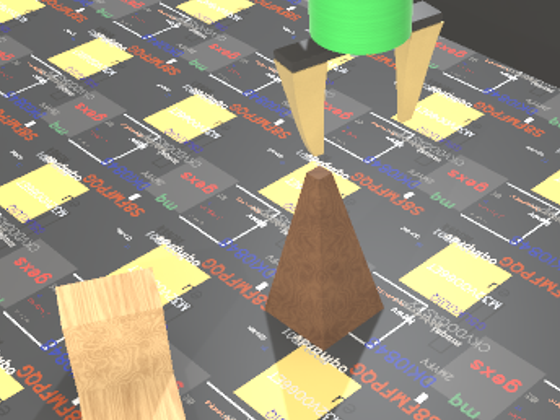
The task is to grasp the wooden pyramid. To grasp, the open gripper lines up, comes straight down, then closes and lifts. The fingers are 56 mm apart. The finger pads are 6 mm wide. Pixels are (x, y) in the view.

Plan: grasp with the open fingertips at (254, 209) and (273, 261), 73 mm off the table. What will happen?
The fingers miss it, and close on air.
